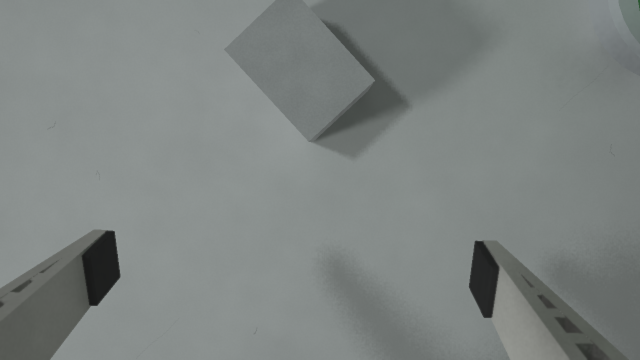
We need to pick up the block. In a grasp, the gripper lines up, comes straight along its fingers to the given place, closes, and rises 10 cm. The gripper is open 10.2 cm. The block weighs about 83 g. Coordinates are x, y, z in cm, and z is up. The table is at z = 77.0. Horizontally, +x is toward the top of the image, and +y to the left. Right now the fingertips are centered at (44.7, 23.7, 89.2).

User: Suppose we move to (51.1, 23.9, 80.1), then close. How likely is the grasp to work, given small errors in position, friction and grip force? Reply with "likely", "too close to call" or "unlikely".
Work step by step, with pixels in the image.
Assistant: Open fingertips: (194, 76) and (413, 80)
Their height above the table: 3.1 cm
Way in: clear.
The fingers overlap it by 1.4 cm from their tips.
Width at the pads: 6.3 cm
Once gripped, the pads press on it about 10° from head-on.
Weight: about 83 g
Center of mass: (302, 72)
The pads can hold that.
Answer: likely

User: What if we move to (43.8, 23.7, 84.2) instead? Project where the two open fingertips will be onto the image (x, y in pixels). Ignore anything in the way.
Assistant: (173, 247) and (434, 254)

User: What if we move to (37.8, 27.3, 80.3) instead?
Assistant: (128, 352) and (340, 359)

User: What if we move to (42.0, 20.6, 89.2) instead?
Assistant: (229, 342) and (580, 354)

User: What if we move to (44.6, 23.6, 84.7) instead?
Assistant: (171, 229) and (440, 236)
